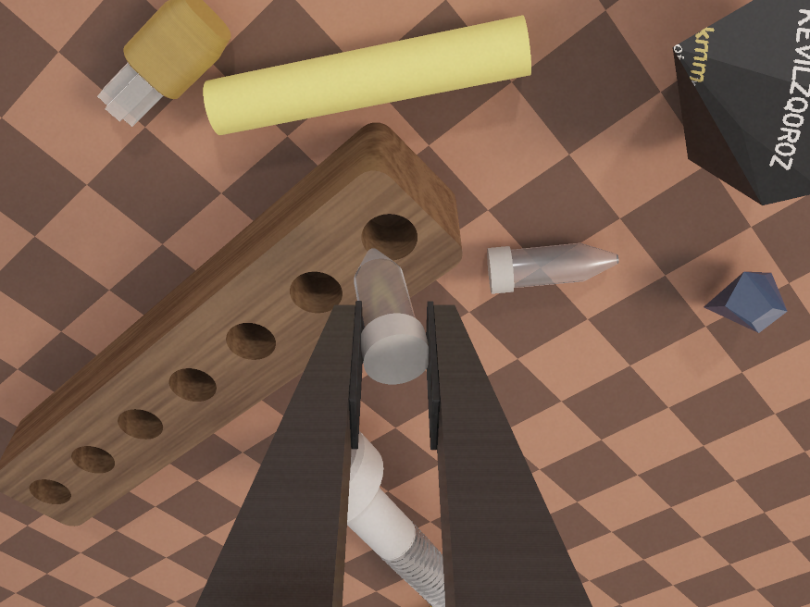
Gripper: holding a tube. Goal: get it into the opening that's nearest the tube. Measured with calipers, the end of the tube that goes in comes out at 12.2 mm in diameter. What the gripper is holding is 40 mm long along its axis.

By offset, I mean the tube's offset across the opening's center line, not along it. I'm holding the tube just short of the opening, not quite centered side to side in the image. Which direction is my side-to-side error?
Leftward.
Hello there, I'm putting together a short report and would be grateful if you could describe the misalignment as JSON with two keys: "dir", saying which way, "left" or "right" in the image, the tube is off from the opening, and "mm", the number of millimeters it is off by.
{"dir": "left", "mm": 4.3}
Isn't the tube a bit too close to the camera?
Yes
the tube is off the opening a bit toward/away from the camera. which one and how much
toward, 4.8 mm
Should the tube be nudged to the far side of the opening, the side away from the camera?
Yes
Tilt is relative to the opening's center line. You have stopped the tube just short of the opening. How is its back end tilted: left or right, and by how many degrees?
Right, 9°
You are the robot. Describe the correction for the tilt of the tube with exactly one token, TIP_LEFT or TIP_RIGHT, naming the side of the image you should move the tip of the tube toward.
TIP_RIGHT
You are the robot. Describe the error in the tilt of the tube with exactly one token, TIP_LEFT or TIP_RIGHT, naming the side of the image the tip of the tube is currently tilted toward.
TIP_LEFT
